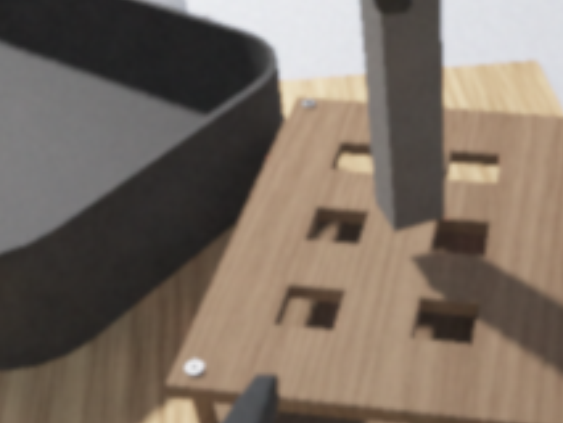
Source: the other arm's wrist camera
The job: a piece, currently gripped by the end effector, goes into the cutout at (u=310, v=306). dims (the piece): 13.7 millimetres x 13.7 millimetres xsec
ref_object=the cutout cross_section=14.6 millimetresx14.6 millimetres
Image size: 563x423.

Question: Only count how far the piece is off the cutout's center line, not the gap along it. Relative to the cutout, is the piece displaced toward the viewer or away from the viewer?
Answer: Away from the viewer
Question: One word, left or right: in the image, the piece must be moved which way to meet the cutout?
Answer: left
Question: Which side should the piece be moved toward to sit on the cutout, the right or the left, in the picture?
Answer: left
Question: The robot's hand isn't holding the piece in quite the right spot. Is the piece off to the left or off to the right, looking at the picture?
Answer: It's off to the right.
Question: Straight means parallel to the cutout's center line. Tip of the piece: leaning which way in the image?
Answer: Right
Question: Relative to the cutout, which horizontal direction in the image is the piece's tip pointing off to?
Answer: Right
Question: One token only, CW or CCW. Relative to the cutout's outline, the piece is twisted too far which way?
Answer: CCW
